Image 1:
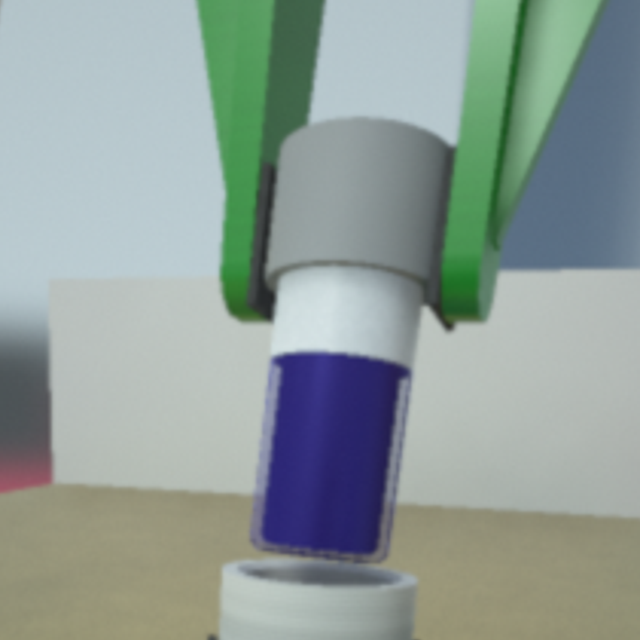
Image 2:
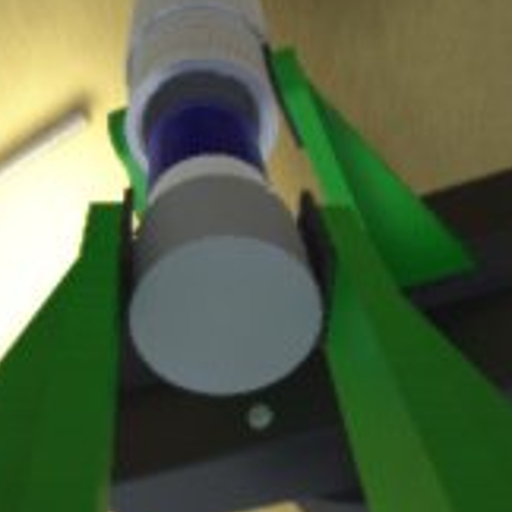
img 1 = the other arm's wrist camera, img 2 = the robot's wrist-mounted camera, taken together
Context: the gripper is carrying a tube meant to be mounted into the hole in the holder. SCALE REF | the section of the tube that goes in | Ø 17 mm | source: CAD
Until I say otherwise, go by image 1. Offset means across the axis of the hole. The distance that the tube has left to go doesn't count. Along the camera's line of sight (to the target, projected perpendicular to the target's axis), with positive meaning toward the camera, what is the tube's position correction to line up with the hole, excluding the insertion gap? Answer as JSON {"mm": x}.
{"mm": -2}

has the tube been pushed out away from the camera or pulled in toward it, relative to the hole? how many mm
pulled in toward the camera, 2 mm

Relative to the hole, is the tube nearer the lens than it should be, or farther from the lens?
Nearer

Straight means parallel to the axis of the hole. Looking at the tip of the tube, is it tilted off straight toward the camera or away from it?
Toward

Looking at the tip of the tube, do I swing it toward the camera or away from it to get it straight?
Away

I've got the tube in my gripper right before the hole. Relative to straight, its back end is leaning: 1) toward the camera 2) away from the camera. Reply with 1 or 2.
2

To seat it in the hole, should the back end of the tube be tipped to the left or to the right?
left
